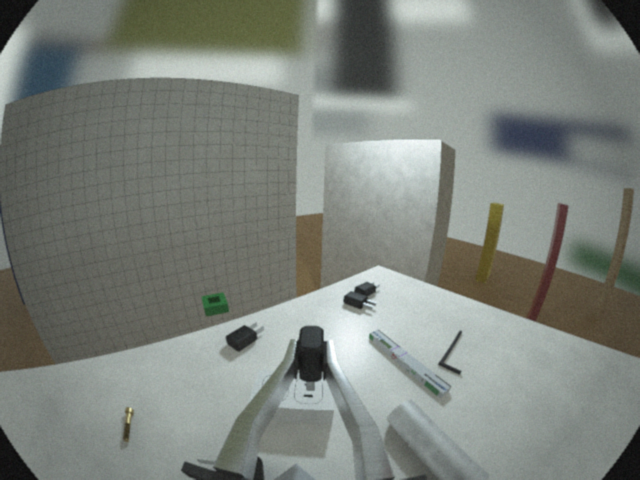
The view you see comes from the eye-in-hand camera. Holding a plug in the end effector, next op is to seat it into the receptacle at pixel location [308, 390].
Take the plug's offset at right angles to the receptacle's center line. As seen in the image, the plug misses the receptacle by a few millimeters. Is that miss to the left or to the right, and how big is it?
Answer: To the right, 1.8 mm
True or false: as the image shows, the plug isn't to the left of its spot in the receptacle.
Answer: True
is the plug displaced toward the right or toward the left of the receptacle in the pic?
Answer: toward the right
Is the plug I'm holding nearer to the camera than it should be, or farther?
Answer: It's nearer than it should be.
